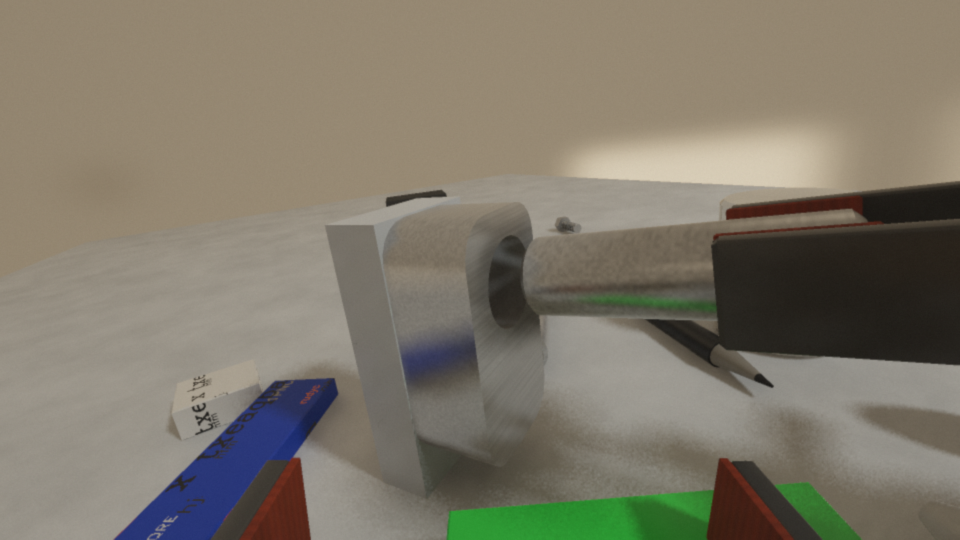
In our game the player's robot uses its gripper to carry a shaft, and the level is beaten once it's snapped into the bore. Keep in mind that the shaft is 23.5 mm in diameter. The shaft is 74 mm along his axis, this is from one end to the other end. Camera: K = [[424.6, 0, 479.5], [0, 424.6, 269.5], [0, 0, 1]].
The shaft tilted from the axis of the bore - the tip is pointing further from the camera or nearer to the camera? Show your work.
Tip at [536, 276]
30 mm back along its center line: [639, 273]
If it were straight, that would be at [641, 282]
The difference has a component of 2.1 px nearer to the camera
At about 0.64 px/mm, that's 2.1 / 0.64 = 3.3 mm
Its back end leans asin(3.3 / 30) = 6° that way, so its tip points further from the camera
Answer: Further
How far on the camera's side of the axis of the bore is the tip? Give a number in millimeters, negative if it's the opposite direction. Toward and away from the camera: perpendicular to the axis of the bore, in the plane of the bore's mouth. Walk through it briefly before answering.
Tip at [536, 276], bore at [510, 282]
Gap along the axis ≈ 6.7 mm
Pushed straight in, it lands at [516, 275]
Its miss has a component of 5.3 px further from the camera
Scale that way ≈ 1.4 px/mm
Offset = 5.3 / 1.4 = 3.8 mm
Answer: -3.8
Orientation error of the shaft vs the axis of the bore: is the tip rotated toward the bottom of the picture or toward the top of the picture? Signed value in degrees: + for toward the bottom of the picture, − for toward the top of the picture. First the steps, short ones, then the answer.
Tip at [536, 276]
30 mm back along its center line: [639, 273]
If it were straight, that would be at [641, 282]
The difference has a component of 8.7 px toward the top of the picture
At about 3.8 px/mm, that's 8.7 / 3.8 = 2.3 mm
Its back end leans asin(2.3 / 30) = 4° that way, so its tip points toward the bottom of the picture
Answer: 4
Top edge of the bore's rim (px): [513, 235]
